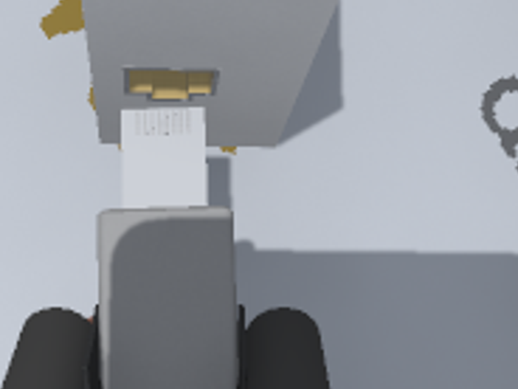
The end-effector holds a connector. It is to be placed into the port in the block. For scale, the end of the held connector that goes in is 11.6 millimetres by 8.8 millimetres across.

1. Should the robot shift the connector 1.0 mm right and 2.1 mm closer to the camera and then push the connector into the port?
No. That move goes the wrong way. Turn the connector 5° clockwise, as seen from its rear end. Move the connector 1.0 mm right and 2.1 mm farther from the camera. Then guide it straight in.

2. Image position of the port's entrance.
(170, 81)

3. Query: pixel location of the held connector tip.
(164, 116)

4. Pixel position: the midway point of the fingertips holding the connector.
(171, 351)

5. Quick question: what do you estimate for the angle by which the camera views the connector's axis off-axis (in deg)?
67°

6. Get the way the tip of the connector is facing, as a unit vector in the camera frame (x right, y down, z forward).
[-0.03, -0.99, 0.11]

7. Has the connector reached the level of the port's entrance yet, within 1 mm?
no

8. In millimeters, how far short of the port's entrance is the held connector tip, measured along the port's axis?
6.1 mm

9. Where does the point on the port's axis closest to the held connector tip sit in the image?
(171, 122)

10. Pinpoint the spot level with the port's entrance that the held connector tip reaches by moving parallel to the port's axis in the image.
(163, 75)

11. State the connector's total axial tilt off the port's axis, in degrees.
1°

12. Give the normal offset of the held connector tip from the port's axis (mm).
2.3 mm
